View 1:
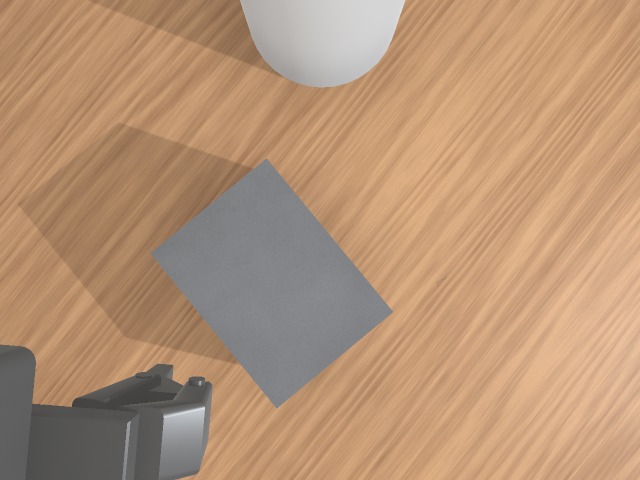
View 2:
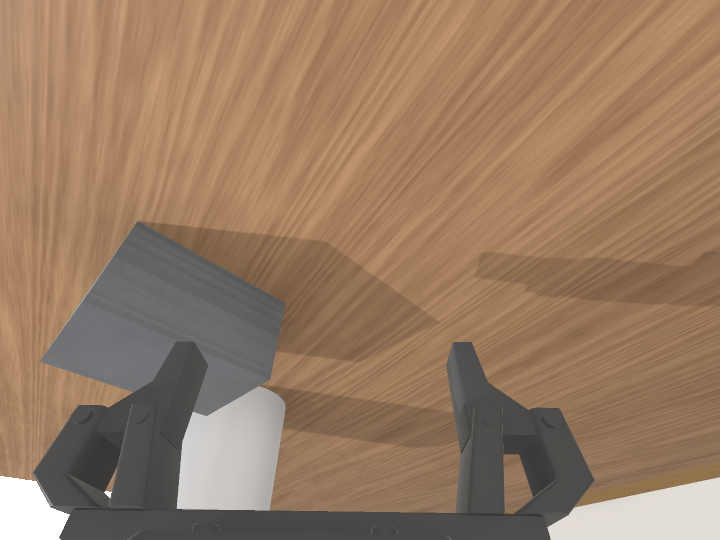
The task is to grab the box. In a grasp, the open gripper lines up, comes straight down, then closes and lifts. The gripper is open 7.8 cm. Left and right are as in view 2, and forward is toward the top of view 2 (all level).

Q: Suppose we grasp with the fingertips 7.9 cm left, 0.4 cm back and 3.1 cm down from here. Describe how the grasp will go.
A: It slips out as the fingers close.
